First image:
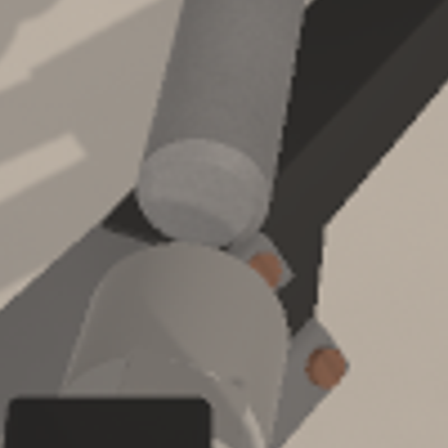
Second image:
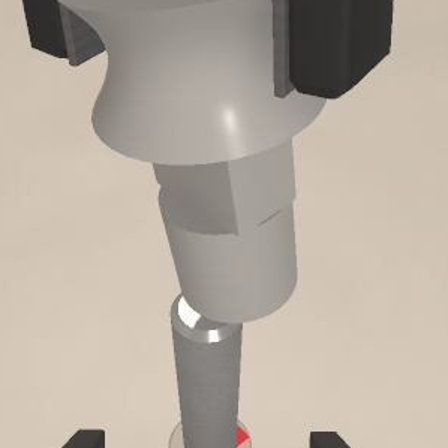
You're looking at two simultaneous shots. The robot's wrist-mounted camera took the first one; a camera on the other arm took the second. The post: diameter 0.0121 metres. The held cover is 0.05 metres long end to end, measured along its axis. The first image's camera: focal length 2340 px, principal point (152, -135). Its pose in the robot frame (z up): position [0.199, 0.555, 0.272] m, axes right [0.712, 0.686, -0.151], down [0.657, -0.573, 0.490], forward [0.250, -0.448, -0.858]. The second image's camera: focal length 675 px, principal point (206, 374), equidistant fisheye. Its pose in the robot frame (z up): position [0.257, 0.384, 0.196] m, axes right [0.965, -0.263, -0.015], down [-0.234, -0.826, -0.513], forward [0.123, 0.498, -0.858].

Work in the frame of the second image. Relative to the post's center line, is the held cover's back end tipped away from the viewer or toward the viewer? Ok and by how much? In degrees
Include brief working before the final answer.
If it were straight, the held cover would be seen about 39° from end-on
It's seen about 43° from end-on
Its back end leans 43 - 39 = 4° away from the viewer, so its leading end points toward the viewer
Final answer: Away, 4°
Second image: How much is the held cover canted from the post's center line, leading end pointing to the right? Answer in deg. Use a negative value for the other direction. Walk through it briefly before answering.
Leading end at (238, 278)
30 mm back along its center line: (210, 110)
If it were straight, that would be at (244, 117)
The difference has a component of 33.4 px to the left
At about 8.61 px/mm, that's 33.4 / 8.61 = 3.9 mm
Its back end leans asin(3.9 / 30) = 7° that way, so its leading end points to the right
Final answer: 7
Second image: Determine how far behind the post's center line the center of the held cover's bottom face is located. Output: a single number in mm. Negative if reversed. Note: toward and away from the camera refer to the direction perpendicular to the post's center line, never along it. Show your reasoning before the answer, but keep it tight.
The second image: leading end at (238, 278), post at (206, 307)
The first image: leading end at (188, 329), post at (200, 203)
Let g be the gap along the axis, d the offset away from the second image's camera, and s the offset to the right in the second image
s ≈ 5.0 mm
In the second image it looks 4.1 mm out along the axis: 0.6 g + 0.8 d - 0.03 s = 4.1
In the first image it looks 10.7 mm out along the axis: 0.62 g - 0.49 d + 0.61 s = 10.7
Solving: g = 10.4 mm, d = -2.5 mm
Final answer: -2.5
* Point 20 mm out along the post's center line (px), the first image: (167, 354)
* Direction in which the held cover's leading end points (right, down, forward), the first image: [0.16, -0.36, 0.92]
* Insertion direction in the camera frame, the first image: [0.15, -0.49, 0.86]
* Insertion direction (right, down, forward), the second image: [0.02, 0.51, 0.86]
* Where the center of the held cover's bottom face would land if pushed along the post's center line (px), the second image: (237, 319)
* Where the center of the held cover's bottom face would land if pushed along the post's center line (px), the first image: (204, 253)
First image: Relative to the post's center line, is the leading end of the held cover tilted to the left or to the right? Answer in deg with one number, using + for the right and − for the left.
2
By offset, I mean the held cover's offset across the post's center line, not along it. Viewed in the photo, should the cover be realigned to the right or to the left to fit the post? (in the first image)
Left
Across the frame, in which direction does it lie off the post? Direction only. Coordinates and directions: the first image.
right
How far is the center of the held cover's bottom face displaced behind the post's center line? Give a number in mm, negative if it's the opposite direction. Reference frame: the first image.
5.4
